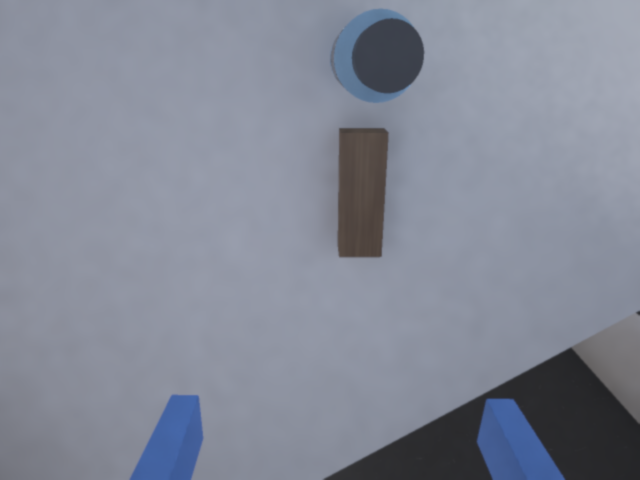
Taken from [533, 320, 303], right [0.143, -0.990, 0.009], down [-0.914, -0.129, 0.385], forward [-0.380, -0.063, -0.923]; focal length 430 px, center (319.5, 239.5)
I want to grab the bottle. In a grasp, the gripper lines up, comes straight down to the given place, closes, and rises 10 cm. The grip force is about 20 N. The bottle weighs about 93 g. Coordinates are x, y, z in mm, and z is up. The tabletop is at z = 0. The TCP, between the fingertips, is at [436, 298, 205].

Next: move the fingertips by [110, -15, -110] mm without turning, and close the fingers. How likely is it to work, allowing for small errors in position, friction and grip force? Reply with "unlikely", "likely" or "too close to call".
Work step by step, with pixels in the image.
Open fingertips: [308, 40] and [497, 46]
Their height above the table: 94 mm
Way in: clear.
The fingers overlap it by 20 mm from their tips.
Width at the pads: 30 mm
Once gripped, the pads press on it head-on.
Weight: about 93 g
Center of mass: [370, 57], 6 mm horizontally from the middle of where it's gripped
The pads can hold that.
Answer: likely
